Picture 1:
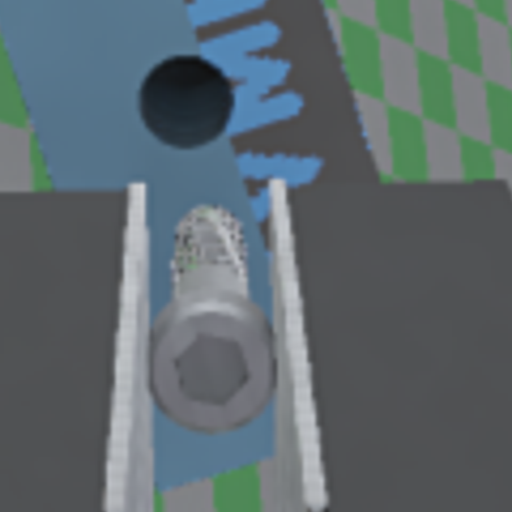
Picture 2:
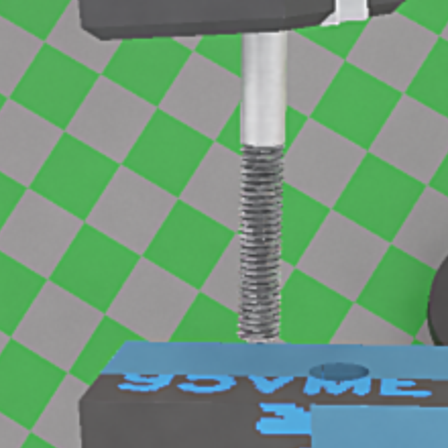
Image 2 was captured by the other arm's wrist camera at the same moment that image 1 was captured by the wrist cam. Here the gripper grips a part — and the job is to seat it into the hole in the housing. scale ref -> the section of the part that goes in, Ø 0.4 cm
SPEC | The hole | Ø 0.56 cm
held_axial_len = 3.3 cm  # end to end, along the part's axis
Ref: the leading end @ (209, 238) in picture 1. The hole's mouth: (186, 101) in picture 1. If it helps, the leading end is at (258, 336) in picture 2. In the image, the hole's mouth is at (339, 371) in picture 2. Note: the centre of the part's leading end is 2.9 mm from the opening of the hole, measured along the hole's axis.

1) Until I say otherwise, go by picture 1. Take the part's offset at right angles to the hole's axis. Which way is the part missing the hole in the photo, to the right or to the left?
It's missing it to the right.
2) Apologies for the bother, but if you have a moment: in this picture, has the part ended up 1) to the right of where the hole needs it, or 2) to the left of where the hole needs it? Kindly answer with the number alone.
1
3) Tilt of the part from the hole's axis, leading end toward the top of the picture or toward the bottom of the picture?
Down
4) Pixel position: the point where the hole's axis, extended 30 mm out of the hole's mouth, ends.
(184, 214)
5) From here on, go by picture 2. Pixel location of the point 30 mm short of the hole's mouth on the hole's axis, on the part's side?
(337, 28)
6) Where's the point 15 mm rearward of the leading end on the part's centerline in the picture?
(261, 172)
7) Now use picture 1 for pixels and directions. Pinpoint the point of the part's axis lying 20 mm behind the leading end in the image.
(210, 309)
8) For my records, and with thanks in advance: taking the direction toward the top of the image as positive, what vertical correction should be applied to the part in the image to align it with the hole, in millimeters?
+7.4 mm
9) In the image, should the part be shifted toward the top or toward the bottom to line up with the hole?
Toward the top
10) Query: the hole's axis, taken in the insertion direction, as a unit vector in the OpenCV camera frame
[0.00, -0.16, 0.99]
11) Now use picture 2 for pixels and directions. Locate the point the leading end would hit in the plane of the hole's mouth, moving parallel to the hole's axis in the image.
(259, 367)
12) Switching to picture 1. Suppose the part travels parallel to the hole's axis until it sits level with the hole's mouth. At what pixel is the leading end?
(208, 227)
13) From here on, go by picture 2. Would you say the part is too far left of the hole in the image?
Yes
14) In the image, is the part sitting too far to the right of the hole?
No
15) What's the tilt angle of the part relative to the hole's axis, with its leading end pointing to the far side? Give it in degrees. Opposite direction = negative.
1
